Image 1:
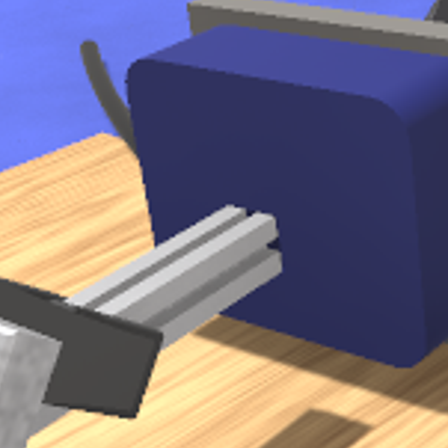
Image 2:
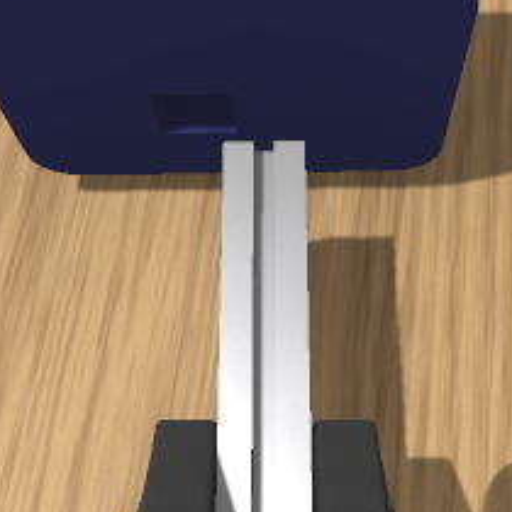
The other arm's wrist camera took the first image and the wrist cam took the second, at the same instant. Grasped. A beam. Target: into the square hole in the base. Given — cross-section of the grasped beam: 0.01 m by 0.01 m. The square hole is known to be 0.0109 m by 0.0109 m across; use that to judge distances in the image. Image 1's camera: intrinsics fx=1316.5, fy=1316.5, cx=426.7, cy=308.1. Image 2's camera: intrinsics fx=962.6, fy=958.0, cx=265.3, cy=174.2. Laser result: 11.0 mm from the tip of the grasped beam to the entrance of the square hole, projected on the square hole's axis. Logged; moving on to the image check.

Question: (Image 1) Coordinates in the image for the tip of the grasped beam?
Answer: [255, 238]
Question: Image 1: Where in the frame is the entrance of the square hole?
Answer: [256, 238]
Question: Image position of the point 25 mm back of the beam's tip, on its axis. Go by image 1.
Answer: [149, 303]
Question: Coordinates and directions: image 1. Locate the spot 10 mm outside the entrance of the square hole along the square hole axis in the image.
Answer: [218, 261]
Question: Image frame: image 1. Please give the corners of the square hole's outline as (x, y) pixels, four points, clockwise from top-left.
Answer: [229, 204], [276, 216], [283, 271], [237, 259]
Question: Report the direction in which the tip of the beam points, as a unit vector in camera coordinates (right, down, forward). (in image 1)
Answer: [0.55, -0.44, 0.71]
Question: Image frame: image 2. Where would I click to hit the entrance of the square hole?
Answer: [194, 114]
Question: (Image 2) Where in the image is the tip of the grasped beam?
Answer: [265, 159]
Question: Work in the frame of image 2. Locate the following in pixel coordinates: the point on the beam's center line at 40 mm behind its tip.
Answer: [265, 483]
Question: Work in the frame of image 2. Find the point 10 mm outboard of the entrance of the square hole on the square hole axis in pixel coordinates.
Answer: [192, 178]
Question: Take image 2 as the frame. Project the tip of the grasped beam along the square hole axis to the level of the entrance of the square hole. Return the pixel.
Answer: [266, 86]
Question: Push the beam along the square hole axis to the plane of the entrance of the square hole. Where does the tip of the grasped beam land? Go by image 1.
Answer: [296, 213]
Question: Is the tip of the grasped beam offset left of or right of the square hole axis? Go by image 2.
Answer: right
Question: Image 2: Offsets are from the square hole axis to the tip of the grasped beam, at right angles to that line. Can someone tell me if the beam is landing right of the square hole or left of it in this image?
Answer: It's landing right of it.
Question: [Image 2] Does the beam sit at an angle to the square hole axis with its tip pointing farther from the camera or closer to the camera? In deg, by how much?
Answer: 0°
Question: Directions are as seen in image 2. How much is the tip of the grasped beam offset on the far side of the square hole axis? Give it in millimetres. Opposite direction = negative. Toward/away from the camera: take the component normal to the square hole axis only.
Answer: -8.0
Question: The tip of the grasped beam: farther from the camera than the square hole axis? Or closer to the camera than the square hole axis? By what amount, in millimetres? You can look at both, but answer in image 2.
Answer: closer, 8.0 mm
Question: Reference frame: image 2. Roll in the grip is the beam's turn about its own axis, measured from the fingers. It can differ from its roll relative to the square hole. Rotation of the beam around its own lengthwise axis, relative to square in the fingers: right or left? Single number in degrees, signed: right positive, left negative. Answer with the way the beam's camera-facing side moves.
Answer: -2
